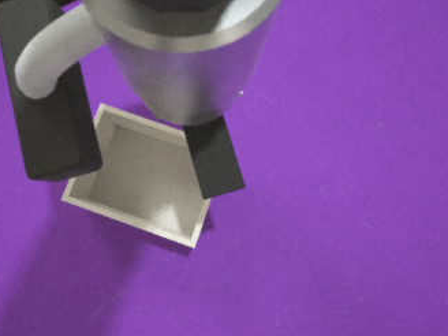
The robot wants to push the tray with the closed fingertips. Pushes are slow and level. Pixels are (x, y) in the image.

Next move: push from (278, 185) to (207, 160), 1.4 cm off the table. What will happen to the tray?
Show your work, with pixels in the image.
In the image, it goes mostly left.
The center of mass is at (150, 177).
The push's line passes above the center of mass.
Pushing left, above the center of mass, turns it counterclockwise.
Answer: It slides, and turns counterclockwise by about 15° (seen from above).
